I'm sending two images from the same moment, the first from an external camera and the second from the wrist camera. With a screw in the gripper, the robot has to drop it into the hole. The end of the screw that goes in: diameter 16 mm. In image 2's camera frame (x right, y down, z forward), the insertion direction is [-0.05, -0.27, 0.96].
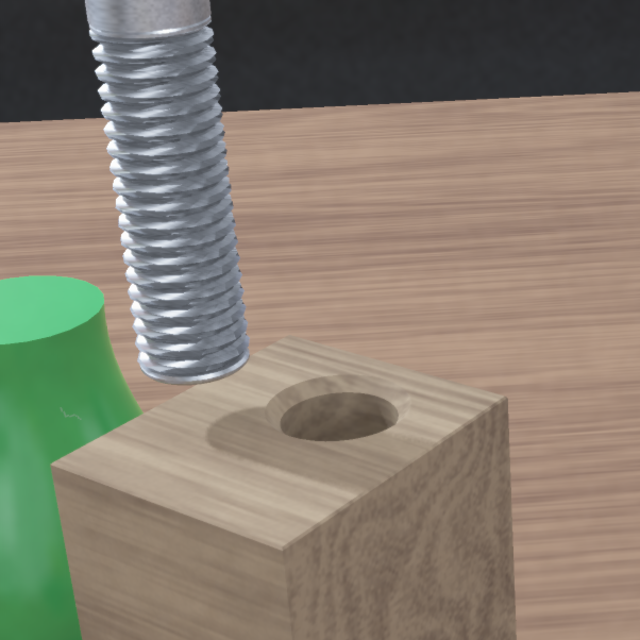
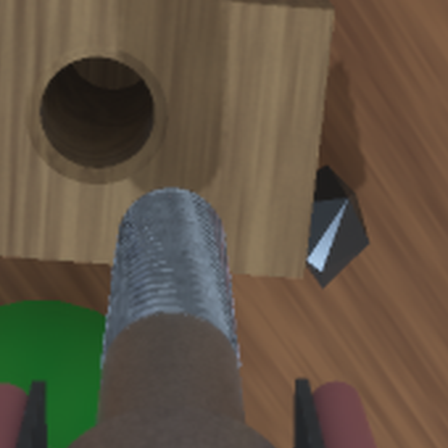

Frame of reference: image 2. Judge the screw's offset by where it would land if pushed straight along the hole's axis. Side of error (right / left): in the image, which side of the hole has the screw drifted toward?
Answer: Right
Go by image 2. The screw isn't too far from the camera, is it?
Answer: Yes, it is.
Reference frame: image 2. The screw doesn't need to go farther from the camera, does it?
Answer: No, it doesn't.
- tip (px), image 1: [195, 362]
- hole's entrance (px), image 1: [338, 406]
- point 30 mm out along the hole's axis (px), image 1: [320, 212]
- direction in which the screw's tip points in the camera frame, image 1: [0.02, 0.89, 0.46]
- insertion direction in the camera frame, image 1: [0.02, 0.89, 0.46]
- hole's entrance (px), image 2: [96, 116]
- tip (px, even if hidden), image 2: [171, 236]
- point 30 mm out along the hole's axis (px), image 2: [84, 171]
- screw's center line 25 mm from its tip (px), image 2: [170, 298]
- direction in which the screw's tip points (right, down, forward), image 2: [-0.05, -0.27, 0.96]
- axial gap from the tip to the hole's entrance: 8.5 mm
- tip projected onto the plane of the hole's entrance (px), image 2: [171, 219]
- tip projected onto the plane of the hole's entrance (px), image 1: [202, 415]
